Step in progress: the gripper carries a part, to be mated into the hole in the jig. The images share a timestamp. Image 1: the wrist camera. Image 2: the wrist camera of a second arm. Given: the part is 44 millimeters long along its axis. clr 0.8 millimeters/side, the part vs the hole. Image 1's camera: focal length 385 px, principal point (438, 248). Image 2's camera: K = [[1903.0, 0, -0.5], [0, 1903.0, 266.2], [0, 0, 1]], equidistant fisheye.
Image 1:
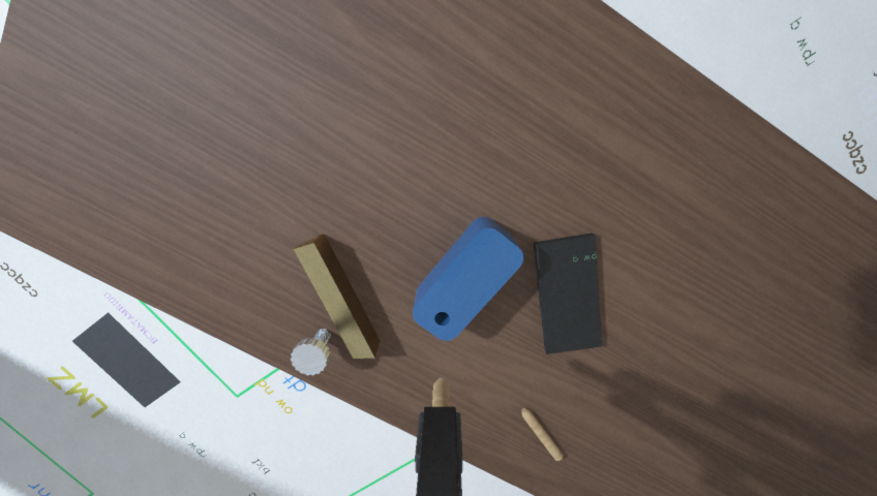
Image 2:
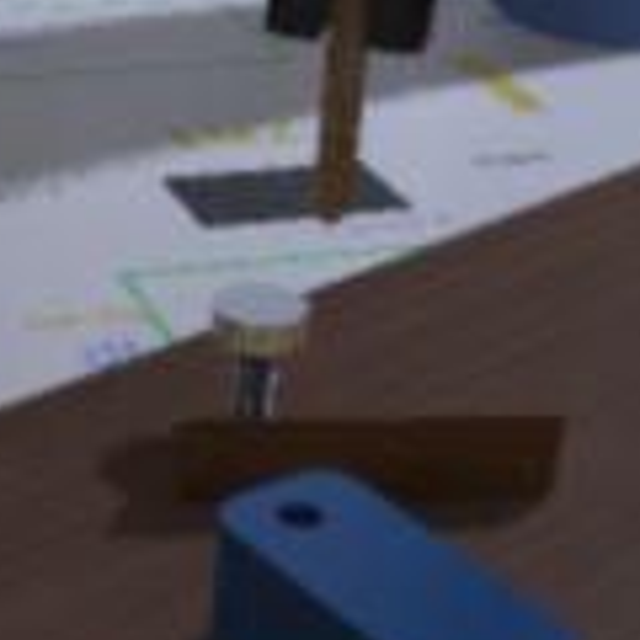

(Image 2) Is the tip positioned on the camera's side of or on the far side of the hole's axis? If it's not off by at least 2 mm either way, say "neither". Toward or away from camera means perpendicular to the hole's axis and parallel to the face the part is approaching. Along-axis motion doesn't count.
neither
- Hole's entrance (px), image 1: (442, 318)
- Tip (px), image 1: (441, 381)
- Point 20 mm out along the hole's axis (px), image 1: (442, 339)
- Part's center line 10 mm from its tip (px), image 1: (441, 398)
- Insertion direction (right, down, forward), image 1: [0.01, -0.29, 0.96]
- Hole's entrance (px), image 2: (300, 515)
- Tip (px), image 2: (330, 220)
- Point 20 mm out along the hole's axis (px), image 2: (312, 406)
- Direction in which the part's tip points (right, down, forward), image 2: [-0.03, 0.91, 0.42]
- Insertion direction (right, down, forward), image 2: [-0.02, 0.91, 0.42]
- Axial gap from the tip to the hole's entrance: 51.3 mm
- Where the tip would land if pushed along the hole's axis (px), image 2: (299, 515)
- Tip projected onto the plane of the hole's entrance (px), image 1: (442, 318)
